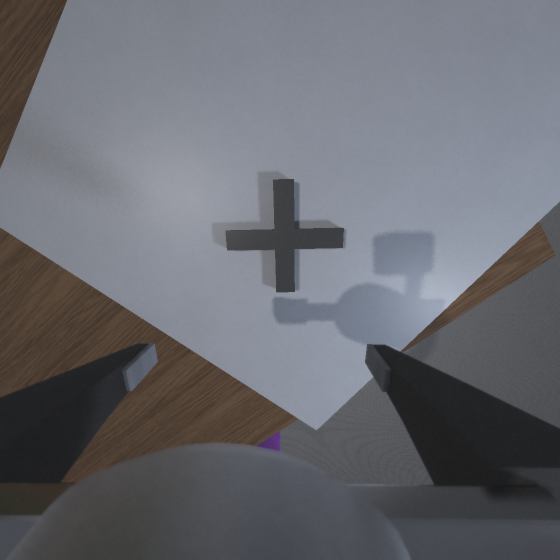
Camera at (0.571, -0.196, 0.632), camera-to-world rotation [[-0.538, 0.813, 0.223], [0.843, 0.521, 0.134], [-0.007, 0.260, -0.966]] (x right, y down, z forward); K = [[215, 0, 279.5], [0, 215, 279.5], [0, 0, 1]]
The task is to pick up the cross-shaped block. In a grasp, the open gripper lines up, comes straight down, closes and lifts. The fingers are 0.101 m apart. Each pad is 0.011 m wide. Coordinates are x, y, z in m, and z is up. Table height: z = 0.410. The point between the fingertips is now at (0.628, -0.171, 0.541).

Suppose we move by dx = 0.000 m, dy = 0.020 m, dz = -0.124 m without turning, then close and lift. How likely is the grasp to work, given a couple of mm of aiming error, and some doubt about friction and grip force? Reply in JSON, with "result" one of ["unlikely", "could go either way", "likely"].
{"result": "could go either way"}

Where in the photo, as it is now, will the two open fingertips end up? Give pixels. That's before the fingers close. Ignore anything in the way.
(240, 292) and (336, 292)

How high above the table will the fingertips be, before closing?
0.007 m
